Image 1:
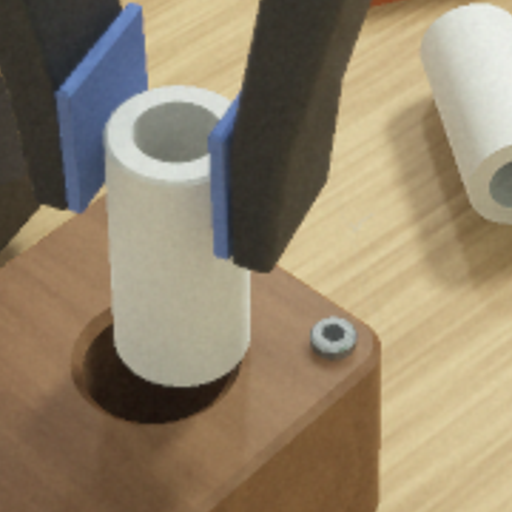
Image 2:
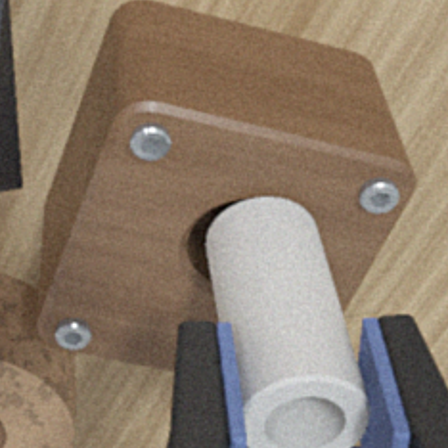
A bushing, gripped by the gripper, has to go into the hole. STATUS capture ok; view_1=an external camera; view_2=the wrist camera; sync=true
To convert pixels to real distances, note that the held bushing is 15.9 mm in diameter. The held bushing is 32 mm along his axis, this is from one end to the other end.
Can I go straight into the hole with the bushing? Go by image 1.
Not yet. Shift the bushing 3 mm to the left and 2 mm nearer to the camera. Then slide it straight in.
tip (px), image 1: [182, 333]
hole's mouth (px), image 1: [156, 357]
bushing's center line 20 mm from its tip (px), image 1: [179, 210]
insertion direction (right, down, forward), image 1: [0.03, 0.81, 0.58]
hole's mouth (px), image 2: [247, 251]
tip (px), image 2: [261, 240]
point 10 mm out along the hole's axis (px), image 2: [255, 301]
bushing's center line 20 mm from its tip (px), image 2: [287, 347]
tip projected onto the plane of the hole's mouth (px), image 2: [260, 233]
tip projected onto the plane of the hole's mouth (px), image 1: [183, 342]
